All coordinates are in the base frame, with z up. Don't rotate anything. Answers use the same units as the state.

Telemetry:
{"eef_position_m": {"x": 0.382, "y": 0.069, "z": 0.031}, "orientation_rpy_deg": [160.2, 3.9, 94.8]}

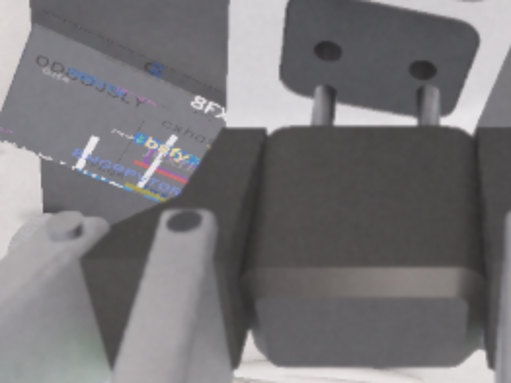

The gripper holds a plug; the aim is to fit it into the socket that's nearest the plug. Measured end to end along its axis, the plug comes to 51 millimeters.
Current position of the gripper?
{"x": 0.382, "y": 0.069, "z": 0.031}

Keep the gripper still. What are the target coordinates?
{"x": 0.382, "y": 0.069, "z": 0.031}

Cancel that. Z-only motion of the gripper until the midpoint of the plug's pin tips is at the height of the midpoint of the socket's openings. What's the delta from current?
{"x": 0.000, "y": 0.000, "z": -0.010}
